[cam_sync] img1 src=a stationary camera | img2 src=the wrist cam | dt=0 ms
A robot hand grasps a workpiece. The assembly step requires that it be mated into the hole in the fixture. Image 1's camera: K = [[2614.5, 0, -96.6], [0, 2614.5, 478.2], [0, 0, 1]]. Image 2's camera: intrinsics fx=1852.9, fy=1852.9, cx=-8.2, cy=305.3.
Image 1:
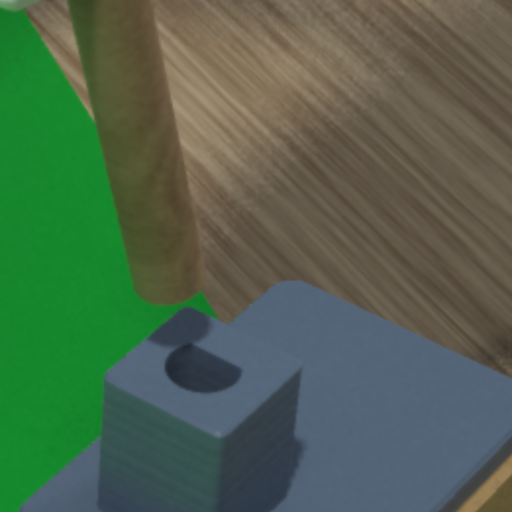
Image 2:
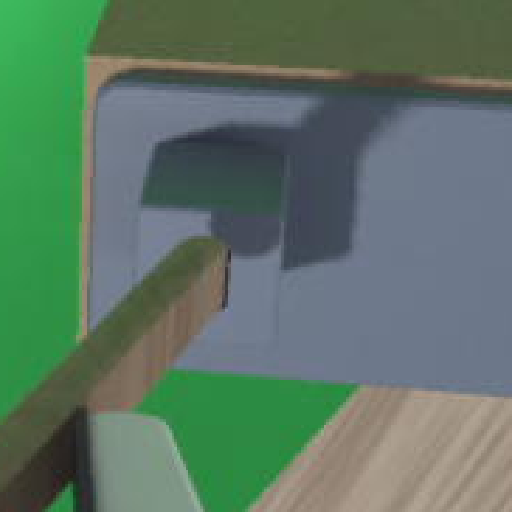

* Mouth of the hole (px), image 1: [203, 367]
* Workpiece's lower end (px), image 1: [169, 278]
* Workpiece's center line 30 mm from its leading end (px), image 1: [125, 74]
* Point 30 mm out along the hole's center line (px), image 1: [221, 148]
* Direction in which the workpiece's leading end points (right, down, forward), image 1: [0.23, 0.63, 0.74]
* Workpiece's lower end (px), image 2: [203, 272]
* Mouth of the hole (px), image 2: [205, 278]
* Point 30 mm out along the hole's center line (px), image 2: [183, 407]
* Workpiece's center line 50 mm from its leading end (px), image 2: [33, 456]
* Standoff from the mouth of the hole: 10 mm
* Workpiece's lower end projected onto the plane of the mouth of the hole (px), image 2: [210, 234]
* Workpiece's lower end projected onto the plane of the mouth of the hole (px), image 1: [165, 347]

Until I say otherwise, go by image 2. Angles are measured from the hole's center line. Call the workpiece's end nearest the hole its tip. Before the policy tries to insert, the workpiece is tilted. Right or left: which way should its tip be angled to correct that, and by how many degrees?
Left, 13.1 degrees

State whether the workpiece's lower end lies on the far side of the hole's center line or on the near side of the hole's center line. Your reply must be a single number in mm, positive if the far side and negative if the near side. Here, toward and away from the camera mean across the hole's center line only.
-5

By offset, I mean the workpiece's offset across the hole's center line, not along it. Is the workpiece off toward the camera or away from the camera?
toward the camera

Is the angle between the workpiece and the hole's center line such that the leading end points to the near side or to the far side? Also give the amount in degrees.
Far side, 4.1 degrees

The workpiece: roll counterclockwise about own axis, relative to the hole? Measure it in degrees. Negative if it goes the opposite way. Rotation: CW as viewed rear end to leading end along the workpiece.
-0.3
